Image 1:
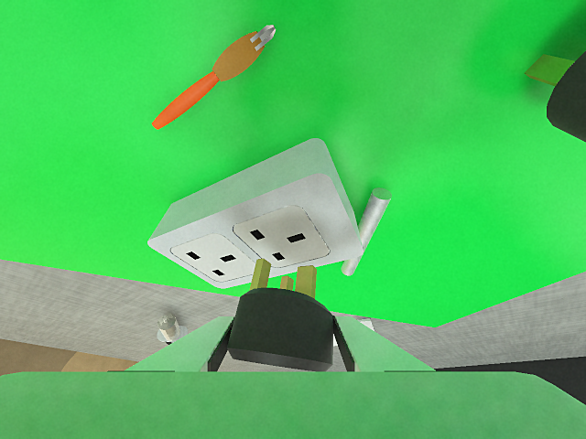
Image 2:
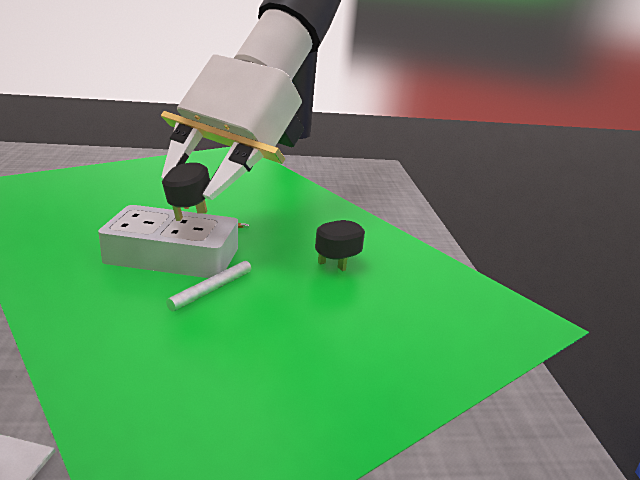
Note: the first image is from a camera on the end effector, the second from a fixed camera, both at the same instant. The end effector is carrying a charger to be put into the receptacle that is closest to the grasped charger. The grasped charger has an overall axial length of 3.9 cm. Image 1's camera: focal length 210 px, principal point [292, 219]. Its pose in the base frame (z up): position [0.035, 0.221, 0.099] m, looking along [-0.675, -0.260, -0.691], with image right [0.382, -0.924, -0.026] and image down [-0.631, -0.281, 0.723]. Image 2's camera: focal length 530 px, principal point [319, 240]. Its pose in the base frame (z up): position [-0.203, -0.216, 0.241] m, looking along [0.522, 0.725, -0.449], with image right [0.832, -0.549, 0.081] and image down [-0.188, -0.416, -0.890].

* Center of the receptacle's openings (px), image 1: [283, 241]
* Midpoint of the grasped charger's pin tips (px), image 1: [293, 268]
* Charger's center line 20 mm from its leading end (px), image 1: [287, 312]
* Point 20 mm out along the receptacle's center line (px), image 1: [281, 275]
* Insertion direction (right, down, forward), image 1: [0.03, -0.72, 0.69]
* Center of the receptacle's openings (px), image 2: [189, 227]
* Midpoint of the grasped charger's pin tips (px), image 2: [194, 213]
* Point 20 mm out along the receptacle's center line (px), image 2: [189, 207]
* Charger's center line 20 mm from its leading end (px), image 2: [189, 192]
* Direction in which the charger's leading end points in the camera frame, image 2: [0.09, 0.85, 0.51]
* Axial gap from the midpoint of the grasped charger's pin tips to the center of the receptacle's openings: 16.1 mm
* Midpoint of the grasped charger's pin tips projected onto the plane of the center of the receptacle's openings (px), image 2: [194, 229]
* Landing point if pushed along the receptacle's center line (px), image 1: [294, 241]
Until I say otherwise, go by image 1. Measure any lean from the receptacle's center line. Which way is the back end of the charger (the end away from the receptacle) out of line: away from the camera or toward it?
Away from the camera
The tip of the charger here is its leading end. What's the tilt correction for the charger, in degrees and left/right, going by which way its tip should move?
5° left
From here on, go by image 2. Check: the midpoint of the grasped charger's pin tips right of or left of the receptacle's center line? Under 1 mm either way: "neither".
Right
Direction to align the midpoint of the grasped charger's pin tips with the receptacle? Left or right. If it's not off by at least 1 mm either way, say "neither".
Left
